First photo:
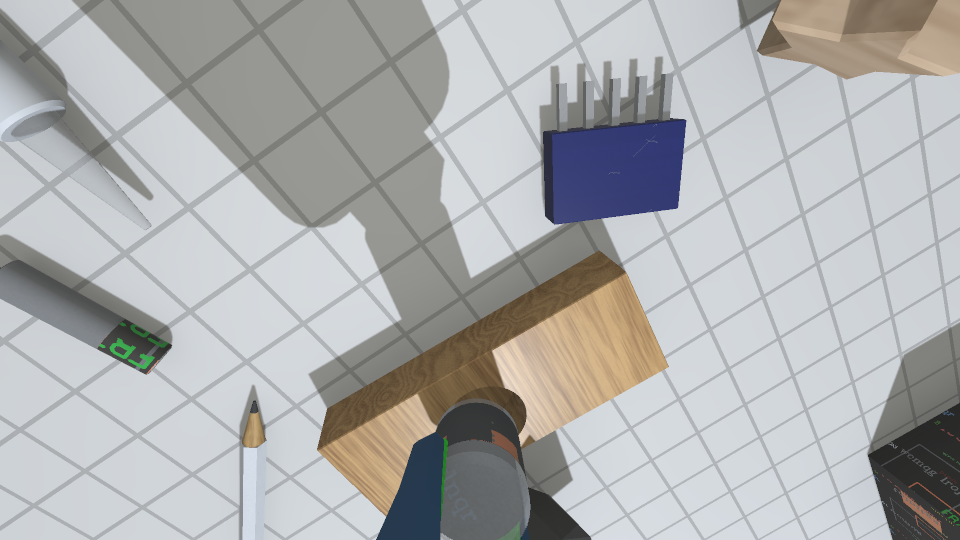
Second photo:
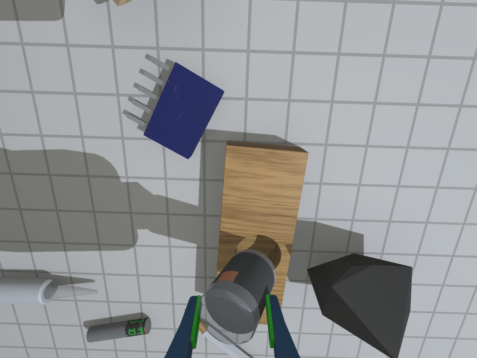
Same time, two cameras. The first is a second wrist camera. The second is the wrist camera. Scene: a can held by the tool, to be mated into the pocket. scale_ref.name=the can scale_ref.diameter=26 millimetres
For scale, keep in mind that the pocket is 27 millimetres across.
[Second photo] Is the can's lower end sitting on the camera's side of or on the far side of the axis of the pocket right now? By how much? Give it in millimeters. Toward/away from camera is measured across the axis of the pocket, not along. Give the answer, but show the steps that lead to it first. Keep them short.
The second photo: leading end at [253, 268], pocket at [257, 255]
The first photo: leading end at [476, 436], pocket at [487, 420]
Let g be the gap along the axis, d the offset away from the second photo's camera, and s the offset to the right in the second photo
s ≈ -2.9 mm
In the second photo it looks 6.6 mm out along the axis: 0.56 g + 0.83 d + 0.01 s = 6.6
In the first photo it looks -4.4 mm across the axis (right is positive): -0.87 d + 0.49 s = -4.4
Solving: g = 6.8 mm, d = 3.4 mm
Answer: Far side, 3.4 mm
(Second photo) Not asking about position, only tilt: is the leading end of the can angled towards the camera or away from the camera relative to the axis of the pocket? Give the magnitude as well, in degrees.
Away, 6°
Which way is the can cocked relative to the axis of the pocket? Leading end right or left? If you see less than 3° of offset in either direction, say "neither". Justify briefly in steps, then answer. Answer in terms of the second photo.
Leading end at [253, 268]
30 mm back along its center line: [232, 305]
If it were straight, that would be at [257, 312]
The difference has a component of 24.4 px left
At about 2.28 px/mm, that's 24.4 / 2.28 = 10.7 mm
Its rear end leans asin(10.7 / 30) = 21° that way, so its leading end points right
Answer: Right
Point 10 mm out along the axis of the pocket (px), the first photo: [492, 442]
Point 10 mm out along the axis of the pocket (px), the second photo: [259, 266]
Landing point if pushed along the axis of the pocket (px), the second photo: [253, 261]
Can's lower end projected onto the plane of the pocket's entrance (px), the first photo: [473, 421]
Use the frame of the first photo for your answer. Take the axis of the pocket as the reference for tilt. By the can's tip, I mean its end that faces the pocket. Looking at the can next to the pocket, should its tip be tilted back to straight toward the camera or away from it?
Its tip should be tilted back toward the camera.
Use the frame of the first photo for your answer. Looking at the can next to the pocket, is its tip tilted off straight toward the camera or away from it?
Its tip is tilted off away from the camera.
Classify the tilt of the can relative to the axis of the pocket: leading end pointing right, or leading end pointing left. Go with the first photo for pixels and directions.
Right
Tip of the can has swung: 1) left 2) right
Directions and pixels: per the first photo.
2
